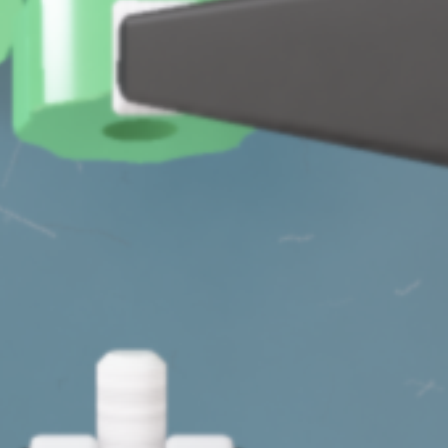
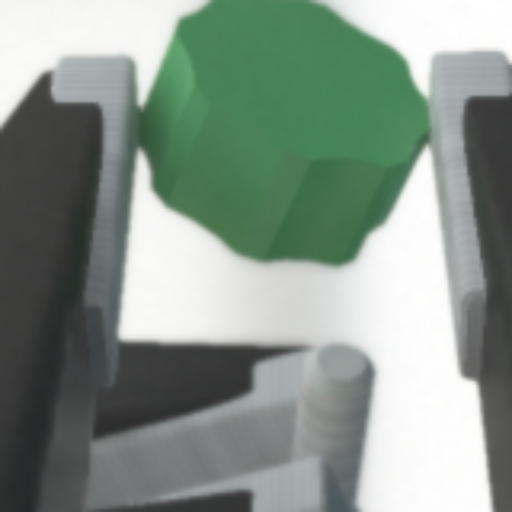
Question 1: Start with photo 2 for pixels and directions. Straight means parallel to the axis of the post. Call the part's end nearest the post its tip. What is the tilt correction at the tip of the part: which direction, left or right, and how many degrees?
Right, 16°
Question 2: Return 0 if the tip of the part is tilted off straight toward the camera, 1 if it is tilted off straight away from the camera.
0
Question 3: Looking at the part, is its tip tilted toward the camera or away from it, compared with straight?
toward
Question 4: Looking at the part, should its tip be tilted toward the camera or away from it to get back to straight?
away
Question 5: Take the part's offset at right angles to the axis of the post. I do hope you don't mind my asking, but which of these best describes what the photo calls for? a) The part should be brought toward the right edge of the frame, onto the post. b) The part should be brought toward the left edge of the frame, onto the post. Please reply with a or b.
a
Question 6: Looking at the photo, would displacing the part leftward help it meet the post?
No
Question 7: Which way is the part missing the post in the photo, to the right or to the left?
It's missing it to the left.
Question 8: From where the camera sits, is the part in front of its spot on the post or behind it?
in front
